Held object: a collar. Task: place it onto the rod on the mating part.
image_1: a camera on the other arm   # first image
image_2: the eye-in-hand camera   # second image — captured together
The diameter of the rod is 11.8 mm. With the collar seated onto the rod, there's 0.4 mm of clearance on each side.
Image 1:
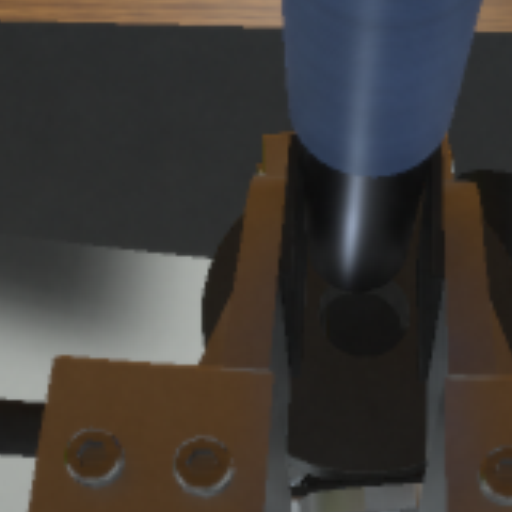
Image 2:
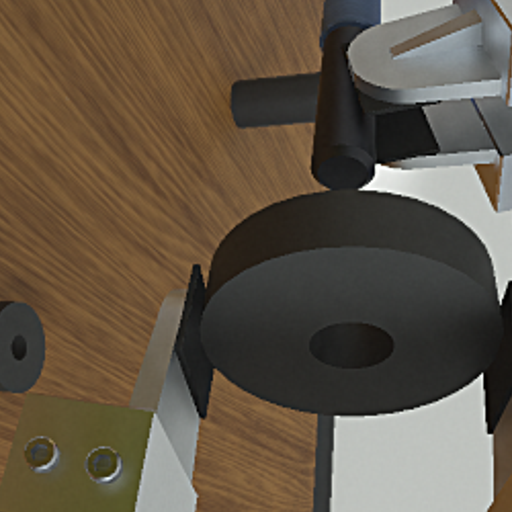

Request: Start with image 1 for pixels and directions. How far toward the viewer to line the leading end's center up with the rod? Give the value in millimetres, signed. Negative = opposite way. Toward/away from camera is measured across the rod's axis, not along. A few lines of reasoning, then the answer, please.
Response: Image 1: leading end at (364, 313), rod at (356, 246)
Image 2: leading end at (351, 290), rod at (343, 174)
Let g be the gap along the axis, d the offset away from image 1's camera, and s the offset to the right in image 1
s ≈ 2.0 mm
In image 1 it looks 9.1 mm out along the axis: 0.29 g - 0.96 d + 0.02 s = 9.1
In image 2 it looks 18.2 mm out along the axis: 0.7 g + 0.14 d + 0.7 s = 18.2
Solving: g = 24.4 mm, d = -2.1 mm
So: -2.1

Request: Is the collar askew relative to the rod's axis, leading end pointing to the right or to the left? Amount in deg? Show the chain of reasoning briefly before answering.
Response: Leading end at (364, 313)
10 mm back along its center line: (359, 331)
If it were straight, that would be at (362, 329)
The difference has a component of 2.1 px to the left
At about 6.89 px/mm, that's 2.1 / 6.89 = 0.3 mm
Its back end leans asin(0.3 / 10) = 2° that way, so its leading end points to the right
So: 2° right

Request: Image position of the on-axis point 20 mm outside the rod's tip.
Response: (352, 290)

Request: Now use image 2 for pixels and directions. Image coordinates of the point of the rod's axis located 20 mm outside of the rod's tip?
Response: (338, 262)

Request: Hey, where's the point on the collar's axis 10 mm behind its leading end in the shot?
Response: (351, 343)

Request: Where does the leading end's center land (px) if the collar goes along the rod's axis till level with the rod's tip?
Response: (355, 181)

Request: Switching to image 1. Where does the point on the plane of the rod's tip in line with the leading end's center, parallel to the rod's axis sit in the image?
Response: (371, 264)

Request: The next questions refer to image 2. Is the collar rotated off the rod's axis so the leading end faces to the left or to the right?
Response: left

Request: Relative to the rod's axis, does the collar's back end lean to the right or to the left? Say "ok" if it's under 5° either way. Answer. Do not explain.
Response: ok
